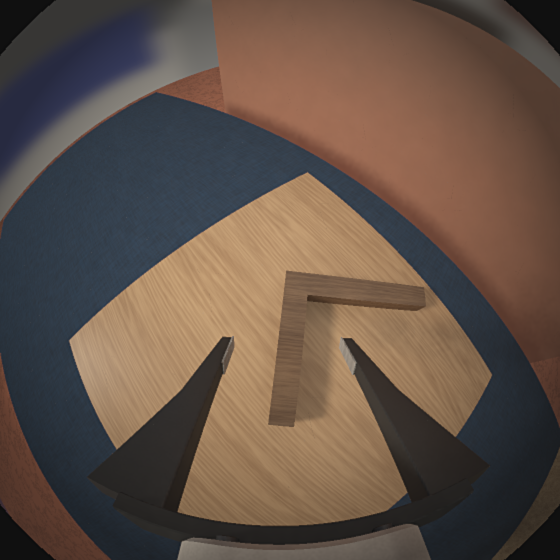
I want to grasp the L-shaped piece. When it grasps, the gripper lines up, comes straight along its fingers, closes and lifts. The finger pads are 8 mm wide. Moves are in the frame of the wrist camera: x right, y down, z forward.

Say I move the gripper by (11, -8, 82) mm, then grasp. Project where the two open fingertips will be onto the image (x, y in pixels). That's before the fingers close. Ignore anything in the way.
(261, 312) and (329, 312)

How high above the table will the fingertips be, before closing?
11 mm

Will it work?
Yes.

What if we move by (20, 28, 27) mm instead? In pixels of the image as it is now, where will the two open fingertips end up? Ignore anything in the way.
(267, 366) and (352, 365)

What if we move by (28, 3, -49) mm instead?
(275, 379) and (414, 369)
